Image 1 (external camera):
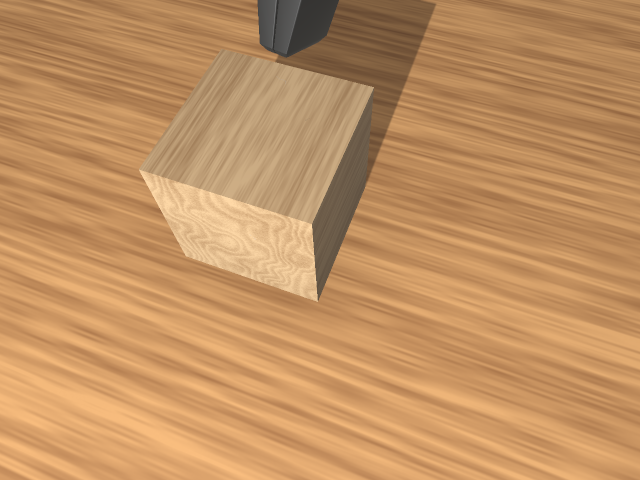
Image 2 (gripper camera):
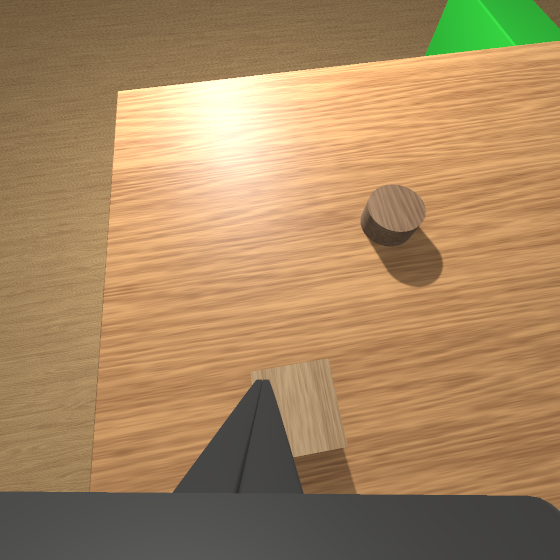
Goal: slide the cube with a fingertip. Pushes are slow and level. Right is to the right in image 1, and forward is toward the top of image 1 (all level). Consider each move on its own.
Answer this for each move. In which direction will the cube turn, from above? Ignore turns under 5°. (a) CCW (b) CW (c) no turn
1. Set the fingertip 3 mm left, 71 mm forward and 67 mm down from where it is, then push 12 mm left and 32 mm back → a
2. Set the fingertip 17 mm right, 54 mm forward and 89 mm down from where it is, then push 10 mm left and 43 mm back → b
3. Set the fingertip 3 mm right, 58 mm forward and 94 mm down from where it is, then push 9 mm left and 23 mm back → c
